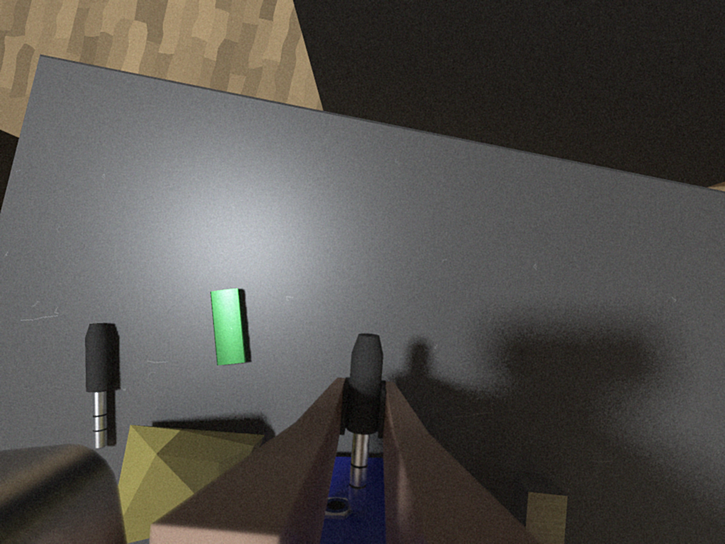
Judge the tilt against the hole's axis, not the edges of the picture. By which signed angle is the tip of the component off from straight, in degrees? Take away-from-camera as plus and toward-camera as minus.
+3°
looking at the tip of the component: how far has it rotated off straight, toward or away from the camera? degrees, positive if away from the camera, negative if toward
+3°
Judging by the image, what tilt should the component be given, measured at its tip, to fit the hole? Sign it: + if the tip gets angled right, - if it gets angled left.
3°
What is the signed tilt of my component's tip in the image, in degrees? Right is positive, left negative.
-3°
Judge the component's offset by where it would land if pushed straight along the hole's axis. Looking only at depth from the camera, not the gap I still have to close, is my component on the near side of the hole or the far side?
It's on the near side.
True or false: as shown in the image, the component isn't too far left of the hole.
True
